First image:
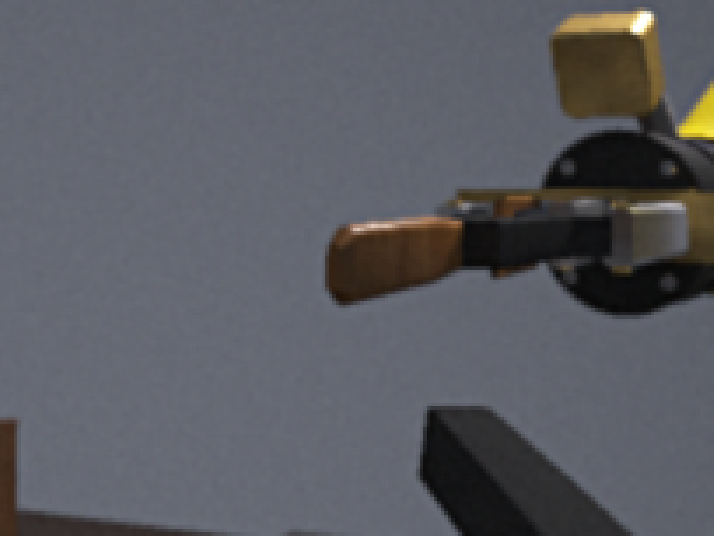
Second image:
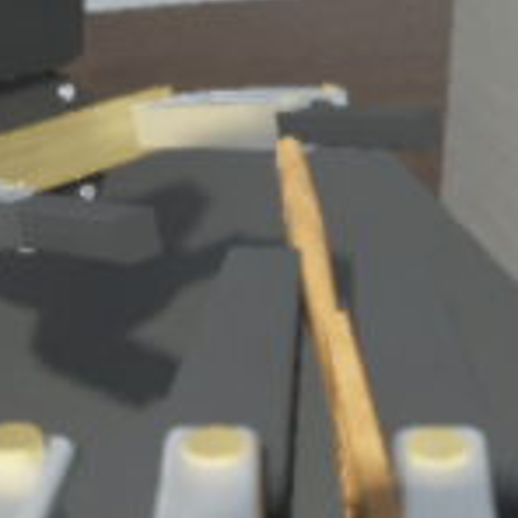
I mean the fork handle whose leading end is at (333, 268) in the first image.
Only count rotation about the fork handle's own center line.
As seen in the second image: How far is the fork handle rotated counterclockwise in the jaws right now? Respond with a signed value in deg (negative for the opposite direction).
5
